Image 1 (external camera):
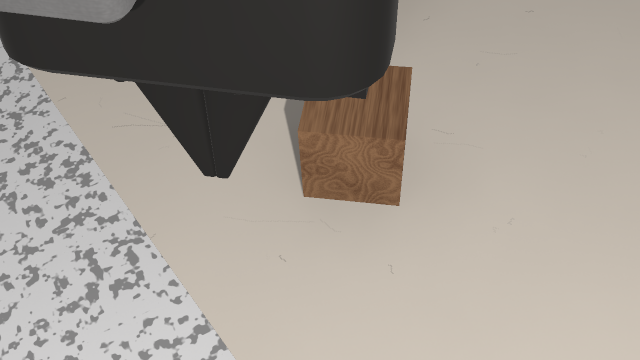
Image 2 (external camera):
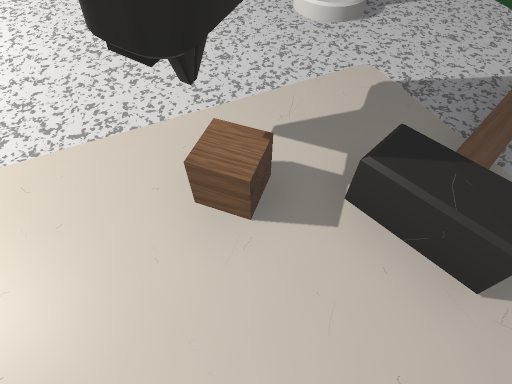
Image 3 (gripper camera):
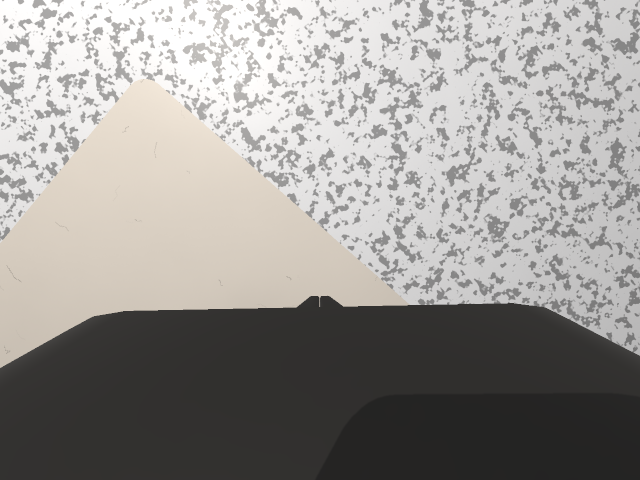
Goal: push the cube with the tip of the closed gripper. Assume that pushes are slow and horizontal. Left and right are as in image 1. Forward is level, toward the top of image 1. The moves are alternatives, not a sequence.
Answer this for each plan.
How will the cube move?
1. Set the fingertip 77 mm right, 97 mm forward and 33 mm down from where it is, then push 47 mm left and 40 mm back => It slides, and turns counterclockwise by about 25° (seen from above).
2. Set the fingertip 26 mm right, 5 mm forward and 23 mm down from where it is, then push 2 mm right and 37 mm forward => It slides, and turns clockwise by about 35° (seen from above).
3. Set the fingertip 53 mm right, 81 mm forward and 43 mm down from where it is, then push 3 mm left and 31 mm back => It slides along with almost no turn.
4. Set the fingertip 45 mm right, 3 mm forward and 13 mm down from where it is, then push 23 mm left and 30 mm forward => It slides, and turns clockwise by about 25° (seen from above).
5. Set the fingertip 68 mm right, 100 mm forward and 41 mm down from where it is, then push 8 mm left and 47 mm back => It slides, and turns clockwise by about 10° (seen from above).
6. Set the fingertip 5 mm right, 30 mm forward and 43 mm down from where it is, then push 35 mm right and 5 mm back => It slides, and turns counterclockwise by about 45° (seen from above).
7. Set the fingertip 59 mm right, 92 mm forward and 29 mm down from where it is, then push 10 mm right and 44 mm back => It slides, and turns clockwise by about 25° (seen from above).
